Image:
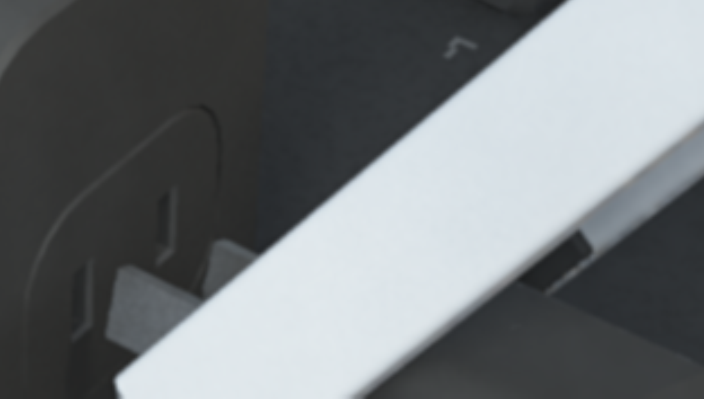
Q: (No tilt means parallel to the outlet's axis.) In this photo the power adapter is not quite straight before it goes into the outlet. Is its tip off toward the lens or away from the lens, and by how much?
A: Away from the lens, 8°
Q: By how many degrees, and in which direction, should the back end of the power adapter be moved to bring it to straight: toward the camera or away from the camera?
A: 8°, away from the camera
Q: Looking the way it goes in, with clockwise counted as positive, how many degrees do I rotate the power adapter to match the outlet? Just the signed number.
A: -19
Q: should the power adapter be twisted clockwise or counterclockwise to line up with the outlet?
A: counterclockwise
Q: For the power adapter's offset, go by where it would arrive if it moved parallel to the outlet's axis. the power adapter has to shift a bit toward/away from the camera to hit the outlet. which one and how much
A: away, 3.0 mm
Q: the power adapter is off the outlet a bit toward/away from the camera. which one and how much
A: toward, 3.0 mm
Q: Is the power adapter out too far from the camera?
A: No
